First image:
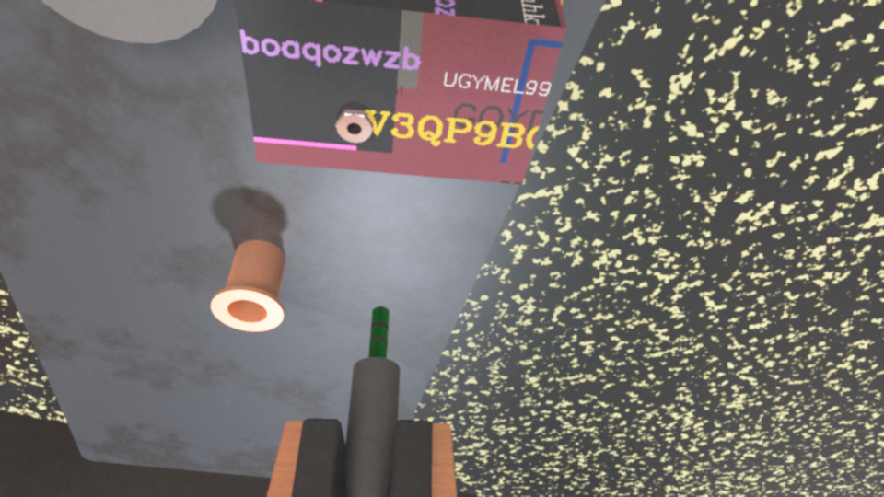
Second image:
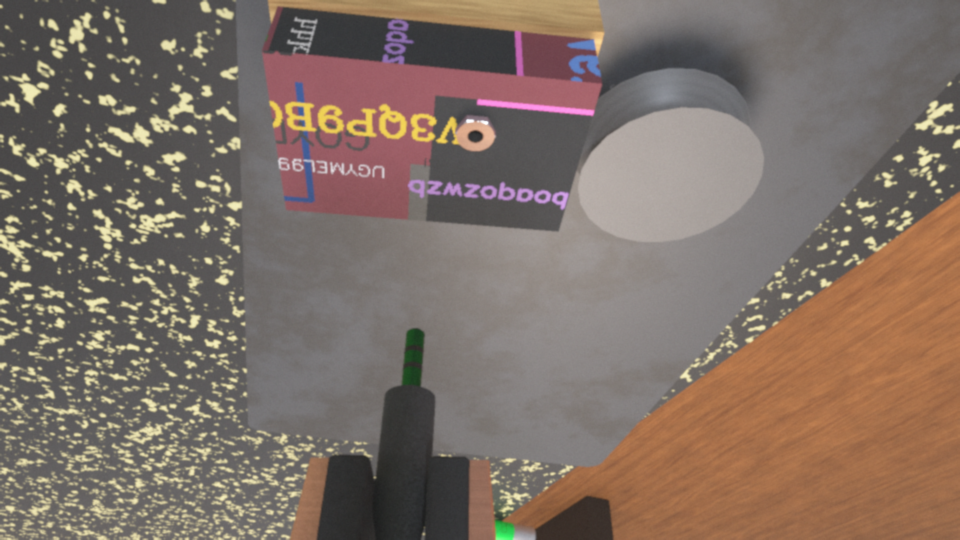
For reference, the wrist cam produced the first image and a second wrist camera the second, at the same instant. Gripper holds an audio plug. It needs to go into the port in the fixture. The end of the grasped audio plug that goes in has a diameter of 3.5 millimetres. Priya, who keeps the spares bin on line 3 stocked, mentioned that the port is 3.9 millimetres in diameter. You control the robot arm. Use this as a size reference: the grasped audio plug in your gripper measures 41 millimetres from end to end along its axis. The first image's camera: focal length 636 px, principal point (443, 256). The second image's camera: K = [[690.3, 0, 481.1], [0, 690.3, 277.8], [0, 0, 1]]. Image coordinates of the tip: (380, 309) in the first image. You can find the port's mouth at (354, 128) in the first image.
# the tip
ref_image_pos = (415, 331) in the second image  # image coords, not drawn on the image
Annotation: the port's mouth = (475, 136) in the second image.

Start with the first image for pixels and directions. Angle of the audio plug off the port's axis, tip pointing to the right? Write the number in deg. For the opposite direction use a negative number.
0

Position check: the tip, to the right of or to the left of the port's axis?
Right

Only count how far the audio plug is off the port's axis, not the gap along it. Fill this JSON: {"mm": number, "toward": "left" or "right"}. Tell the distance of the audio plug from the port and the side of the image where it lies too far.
{"mm": 10.8, "toward": "right"}
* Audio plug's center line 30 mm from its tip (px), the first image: (371, 449)
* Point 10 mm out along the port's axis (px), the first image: (350, 153)
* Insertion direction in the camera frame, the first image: [0.00, -0.76, 0.65]
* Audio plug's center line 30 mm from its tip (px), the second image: (402, 486)
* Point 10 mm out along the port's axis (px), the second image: (475, 164)
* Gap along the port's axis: 57.8 mm
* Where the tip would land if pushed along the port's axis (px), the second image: (430, 132)
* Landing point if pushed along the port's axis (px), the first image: (395, 132)
